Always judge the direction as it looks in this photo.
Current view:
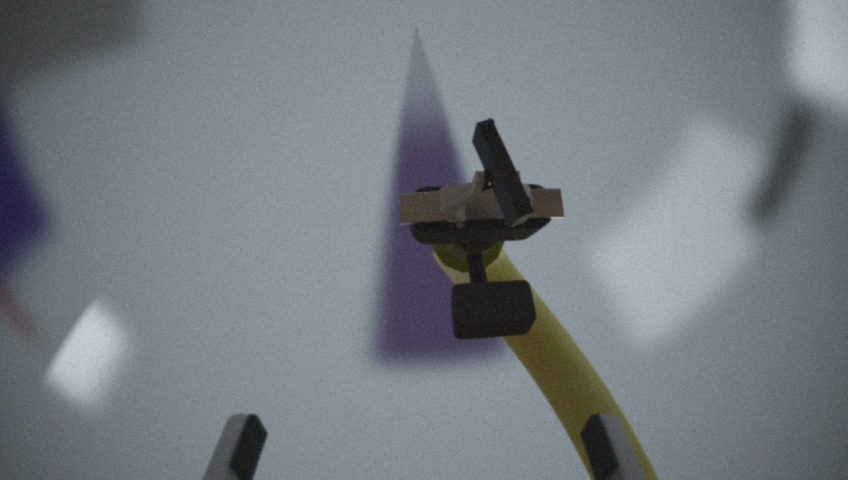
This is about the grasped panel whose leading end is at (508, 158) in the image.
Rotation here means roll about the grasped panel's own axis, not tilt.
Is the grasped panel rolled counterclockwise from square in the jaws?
Yes
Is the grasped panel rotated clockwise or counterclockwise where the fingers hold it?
Counterclockwise
